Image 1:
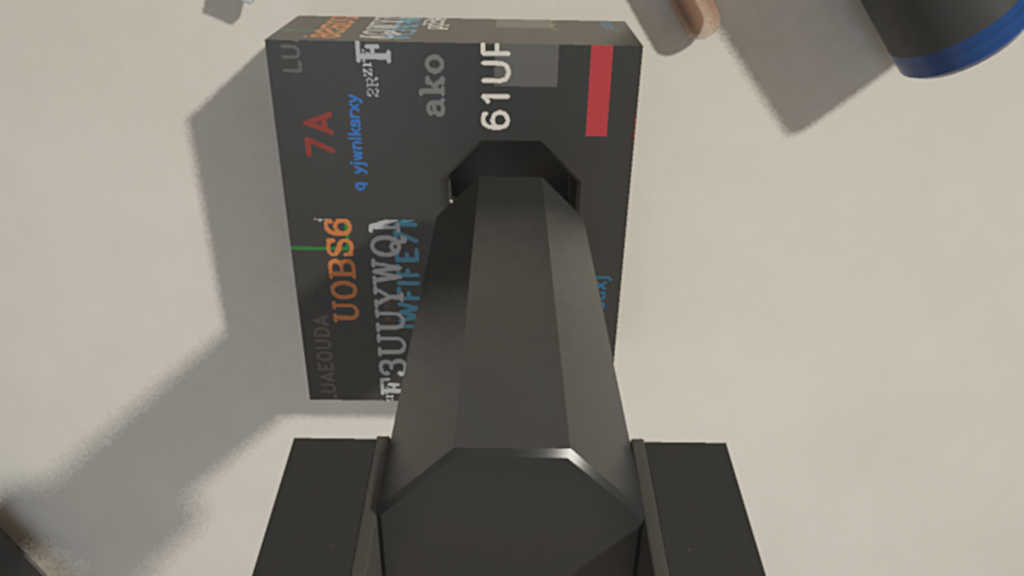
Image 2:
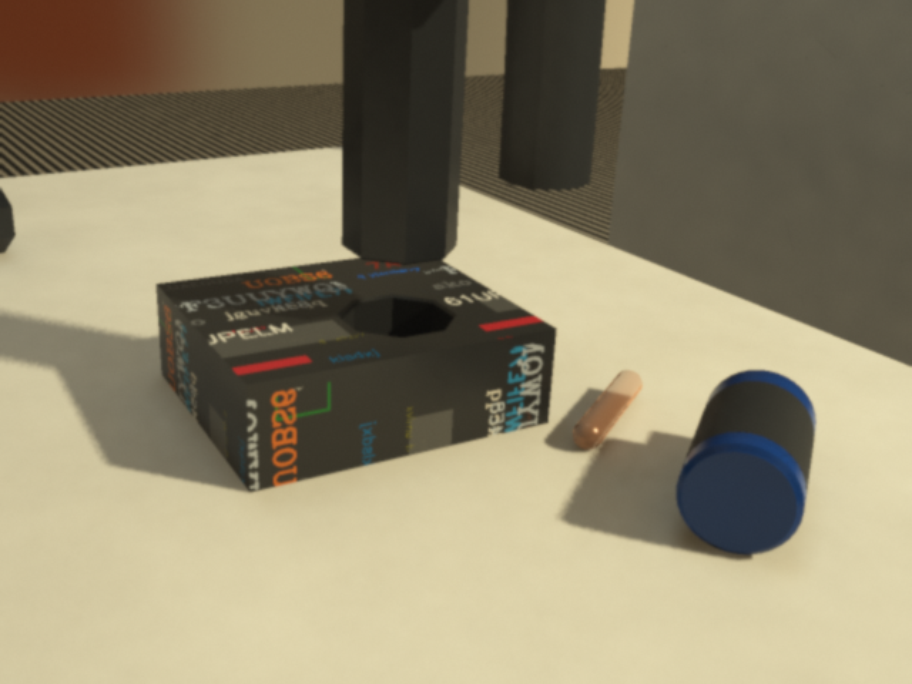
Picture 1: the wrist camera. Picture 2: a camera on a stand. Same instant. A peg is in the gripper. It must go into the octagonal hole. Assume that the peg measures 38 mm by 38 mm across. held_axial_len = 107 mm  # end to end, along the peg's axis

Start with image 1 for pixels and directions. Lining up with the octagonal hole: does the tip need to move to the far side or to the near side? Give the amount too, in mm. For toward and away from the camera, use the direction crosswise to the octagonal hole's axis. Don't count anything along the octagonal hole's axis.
0.3 mm to the far side
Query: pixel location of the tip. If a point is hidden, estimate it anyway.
[509, 243]
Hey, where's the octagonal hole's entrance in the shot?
[509, 207]
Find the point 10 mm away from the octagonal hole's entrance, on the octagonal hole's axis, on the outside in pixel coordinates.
[510, 221]
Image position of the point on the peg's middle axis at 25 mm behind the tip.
[509, 288]
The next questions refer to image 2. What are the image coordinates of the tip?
[399, 247]
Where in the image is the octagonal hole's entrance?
[397, 314]
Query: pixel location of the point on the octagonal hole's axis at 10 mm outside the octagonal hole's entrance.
[397, 289]
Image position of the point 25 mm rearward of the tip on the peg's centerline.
[401, 178]
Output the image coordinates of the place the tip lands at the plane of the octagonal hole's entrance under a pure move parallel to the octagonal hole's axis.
[397, 314]
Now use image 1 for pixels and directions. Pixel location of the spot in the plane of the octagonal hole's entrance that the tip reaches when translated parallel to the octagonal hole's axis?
[509, 206]
